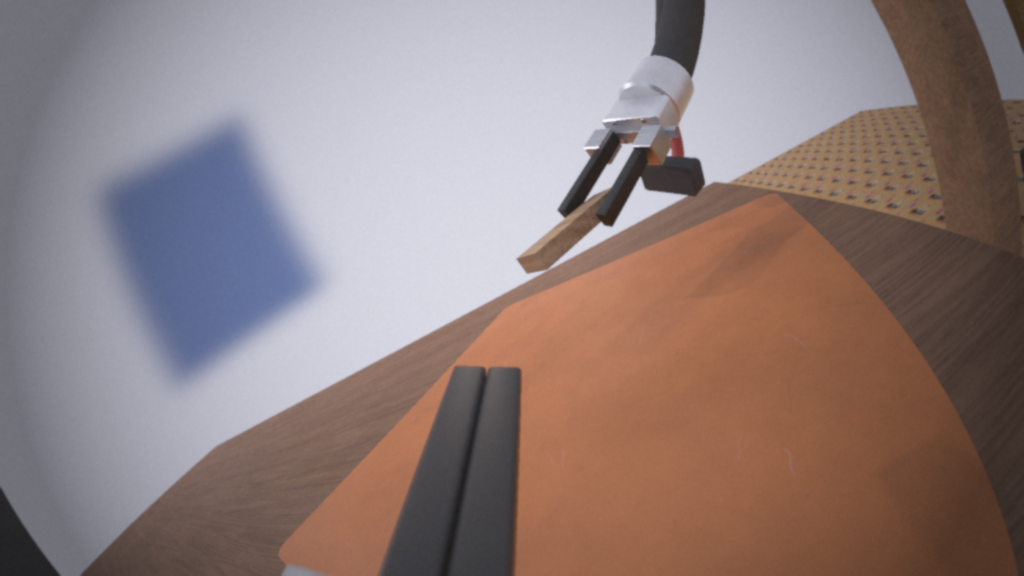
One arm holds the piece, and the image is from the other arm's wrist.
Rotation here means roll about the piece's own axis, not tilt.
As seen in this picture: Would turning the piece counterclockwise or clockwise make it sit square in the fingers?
Clockwise
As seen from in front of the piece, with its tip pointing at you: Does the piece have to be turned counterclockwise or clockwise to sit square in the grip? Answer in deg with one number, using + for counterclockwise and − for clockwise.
-20
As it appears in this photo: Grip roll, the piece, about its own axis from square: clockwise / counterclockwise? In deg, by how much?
20° counterclockwise
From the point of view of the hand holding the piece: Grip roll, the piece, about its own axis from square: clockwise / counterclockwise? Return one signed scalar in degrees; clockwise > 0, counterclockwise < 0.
20
